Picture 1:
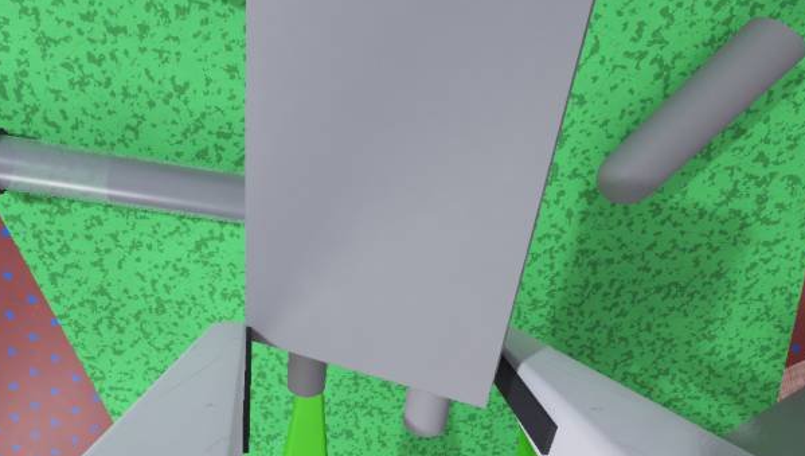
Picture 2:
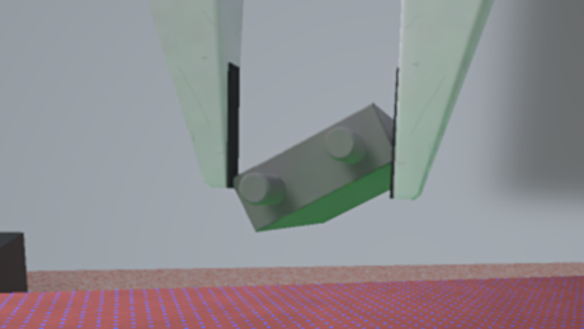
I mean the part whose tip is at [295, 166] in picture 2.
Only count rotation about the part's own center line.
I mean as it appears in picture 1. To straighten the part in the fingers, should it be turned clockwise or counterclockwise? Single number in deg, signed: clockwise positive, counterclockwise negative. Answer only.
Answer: -29

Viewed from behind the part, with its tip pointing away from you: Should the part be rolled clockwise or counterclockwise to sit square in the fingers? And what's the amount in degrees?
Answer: Counterclockwise, 29°

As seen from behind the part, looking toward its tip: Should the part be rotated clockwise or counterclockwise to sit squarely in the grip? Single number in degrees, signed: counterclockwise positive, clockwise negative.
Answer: 29

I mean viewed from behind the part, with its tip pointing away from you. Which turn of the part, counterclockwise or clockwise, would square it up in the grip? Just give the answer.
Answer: Counterclockwise
